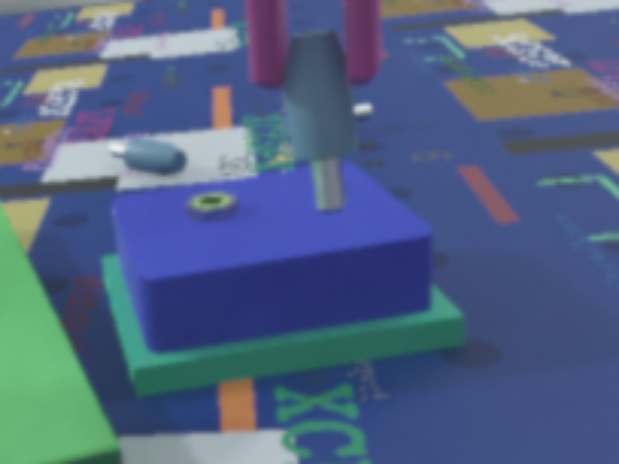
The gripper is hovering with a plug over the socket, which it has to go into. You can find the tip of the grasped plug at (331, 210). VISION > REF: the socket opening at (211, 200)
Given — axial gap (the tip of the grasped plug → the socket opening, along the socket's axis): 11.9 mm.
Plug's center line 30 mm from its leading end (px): (314, 49)
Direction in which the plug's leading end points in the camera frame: [0.16, 0.97, 0.20]
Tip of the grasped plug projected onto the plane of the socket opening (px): (334, 268)

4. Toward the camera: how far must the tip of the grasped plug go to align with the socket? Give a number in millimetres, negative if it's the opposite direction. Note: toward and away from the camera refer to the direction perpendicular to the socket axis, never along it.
-43

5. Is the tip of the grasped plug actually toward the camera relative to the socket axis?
Yes

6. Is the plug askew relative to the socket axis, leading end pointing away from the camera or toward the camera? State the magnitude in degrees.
Toward, 9°

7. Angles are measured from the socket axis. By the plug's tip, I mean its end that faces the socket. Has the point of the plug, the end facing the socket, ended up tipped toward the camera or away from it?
Toward the camera

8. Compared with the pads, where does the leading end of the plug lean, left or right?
Right

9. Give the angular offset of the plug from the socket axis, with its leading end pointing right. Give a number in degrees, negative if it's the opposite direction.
3

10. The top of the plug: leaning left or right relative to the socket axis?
Left
